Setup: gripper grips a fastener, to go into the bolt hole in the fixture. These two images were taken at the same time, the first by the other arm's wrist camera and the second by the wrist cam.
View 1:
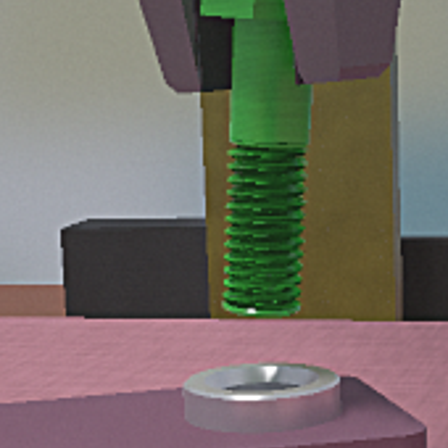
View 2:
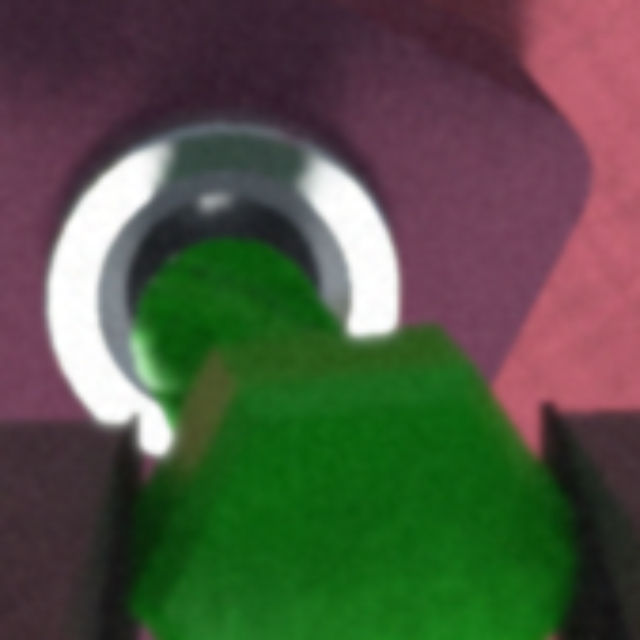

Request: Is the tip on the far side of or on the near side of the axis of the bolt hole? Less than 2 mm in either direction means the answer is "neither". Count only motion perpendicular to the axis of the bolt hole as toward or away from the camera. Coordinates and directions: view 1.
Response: neither
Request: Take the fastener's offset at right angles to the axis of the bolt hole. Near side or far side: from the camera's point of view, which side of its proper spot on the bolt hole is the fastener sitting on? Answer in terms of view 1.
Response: Far side
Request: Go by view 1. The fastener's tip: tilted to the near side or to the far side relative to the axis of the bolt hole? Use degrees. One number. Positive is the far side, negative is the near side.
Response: 3
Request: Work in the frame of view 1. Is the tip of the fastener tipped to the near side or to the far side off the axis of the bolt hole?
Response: Far side
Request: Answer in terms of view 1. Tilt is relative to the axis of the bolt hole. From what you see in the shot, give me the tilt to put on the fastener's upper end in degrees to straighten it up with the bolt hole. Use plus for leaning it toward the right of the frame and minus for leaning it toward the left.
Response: -5°
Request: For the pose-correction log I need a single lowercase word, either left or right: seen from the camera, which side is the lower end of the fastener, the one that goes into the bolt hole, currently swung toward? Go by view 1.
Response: left
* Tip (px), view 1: [261, 309]
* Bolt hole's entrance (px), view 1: [261, 378]
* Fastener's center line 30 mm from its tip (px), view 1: [273, 63]
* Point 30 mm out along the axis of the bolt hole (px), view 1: [252, 135]
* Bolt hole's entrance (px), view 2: [225, 298]
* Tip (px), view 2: [226, 328]
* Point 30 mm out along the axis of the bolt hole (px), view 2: [251, 466]
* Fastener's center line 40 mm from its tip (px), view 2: [357, 557]
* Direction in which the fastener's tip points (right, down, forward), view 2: [-0.25, -0.13, 0.96]
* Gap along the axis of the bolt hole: 9 mm
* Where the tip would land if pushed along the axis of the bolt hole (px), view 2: [220, 287]
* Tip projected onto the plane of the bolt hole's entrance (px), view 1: [264, 377]
